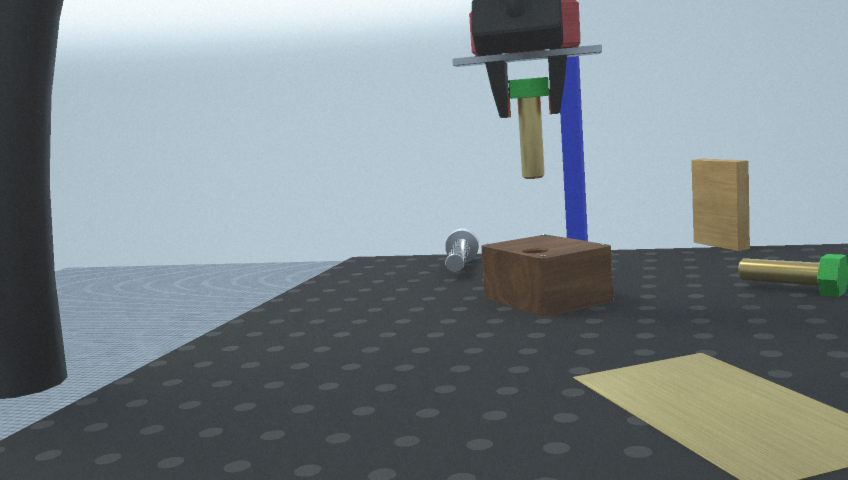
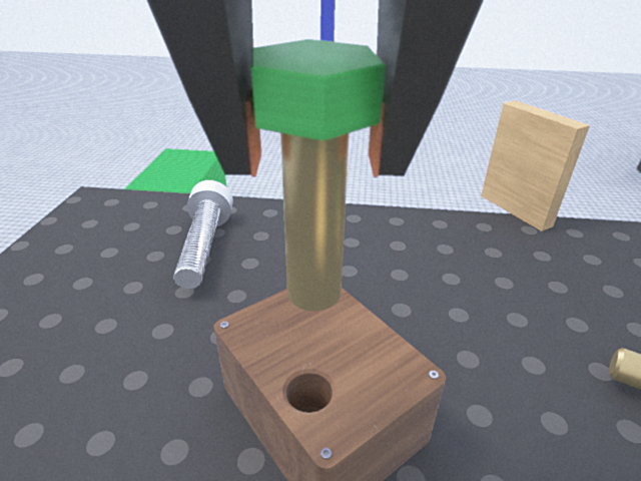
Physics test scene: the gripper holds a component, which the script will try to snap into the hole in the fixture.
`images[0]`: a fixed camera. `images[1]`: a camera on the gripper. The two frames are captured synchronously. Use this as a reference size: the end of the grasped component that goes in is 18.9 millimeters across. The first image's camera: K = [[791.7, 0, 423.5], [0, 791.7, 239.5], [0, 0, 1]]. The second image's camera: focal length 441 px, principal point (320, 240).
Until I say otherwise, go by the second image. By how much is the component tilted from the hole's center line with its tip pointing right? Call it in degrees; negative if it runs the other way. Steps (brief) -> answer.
Tip at (314, 295)
50 mm back along its center line: (314, 169)
If it were straight, that would be at (314, 166)
The difference has a component of 0.4 px right
At about 3.45 px/mm, that's 0.4 / 3.45 = 0.1 mm
Its back end leans asin(0.1 / 50) = 0° that way
Answer: 0
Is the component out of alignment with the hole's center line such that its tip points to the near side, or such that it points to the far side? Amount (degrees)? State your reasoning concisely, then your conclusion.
Tip at (314, 295)
50 mm back along its center line: (314, 169)
If it were straight, that would be at (314, 166)
The difference has a component of 2.8 px to the near side
At about 1.49 px/mm, that's 2.8 / 1.49 = 1.9 mm
Its back end leans asin(1.9 / 50) = 2° that way, so its tip points to the far side
Answer: 2° to the far side
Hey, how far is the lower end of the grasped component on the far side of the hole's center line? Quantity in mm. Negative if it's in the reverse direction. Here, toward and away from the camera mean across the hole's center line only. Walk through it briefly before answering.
The second image: tip at (314, 295), hole at (309, 390)
The first image: tip at (533, 177), hole at (535, 250)
Let g be the gap along the axis, d the offset away from the second image's camera, and s the offset to the right in the second image
s ≈ 2.1 mm
In the second image it looks 31.7 mm out along the axis: 0.6 g + 0.8 d - 0.01 s = 31.7
In the first image it looks 60.9 mm out along the axis: 0.98 g + 0.18 d = 60.9
Solving: g = 63.6 mm, d = -8.1 mm
Answer: -8.1
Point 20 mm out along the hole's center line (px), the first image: (534, 227)
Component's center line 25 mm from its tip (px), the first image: (531, 147)
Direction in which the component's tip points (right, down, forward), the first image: [0.08, 0.98, 0.19]
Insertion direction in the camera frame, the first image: [0.08, 0.98, 0.16]
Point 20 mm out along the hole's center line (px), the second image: (309, 360)
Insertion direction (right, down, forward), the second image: [-0.01, 0.82, 0.57]
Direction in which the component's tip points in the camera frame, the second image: [-0.01, 0.80, 0.60]
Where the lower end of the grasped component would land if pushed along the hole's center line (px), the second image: (314, 405)
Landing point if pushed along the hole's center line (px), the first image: (537, 252)
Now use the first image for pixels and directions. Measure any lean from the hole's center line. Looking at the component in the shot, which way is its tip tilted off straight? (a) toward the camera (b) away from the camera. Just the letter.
b
